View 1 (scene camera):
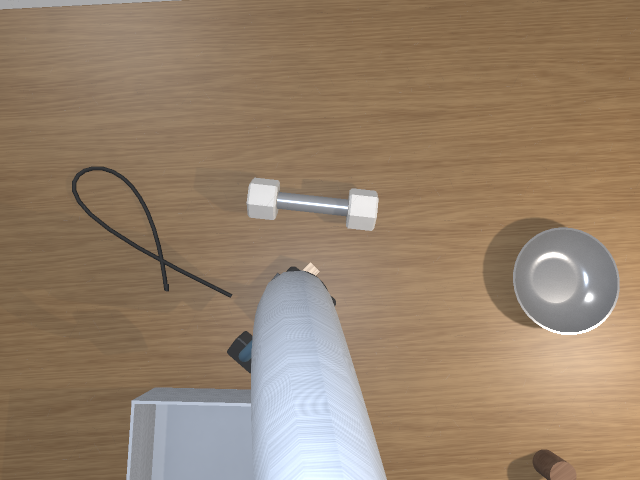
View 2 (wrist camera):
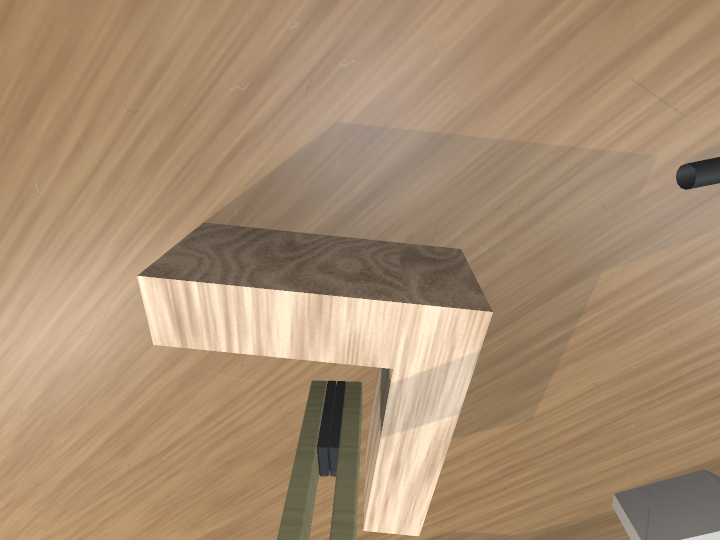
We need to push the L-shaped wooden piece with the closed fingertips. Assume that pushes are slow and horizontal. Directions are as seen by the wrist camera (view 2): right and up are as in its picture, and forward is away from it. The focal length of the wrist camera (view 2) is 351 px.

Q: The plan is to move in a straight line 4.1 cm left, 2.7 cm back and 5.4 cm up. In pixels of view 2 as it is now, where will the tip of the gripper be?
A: [136, 183]

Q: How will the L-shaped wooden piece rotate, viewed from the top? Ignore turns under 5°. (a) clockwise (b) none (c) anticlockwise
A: a
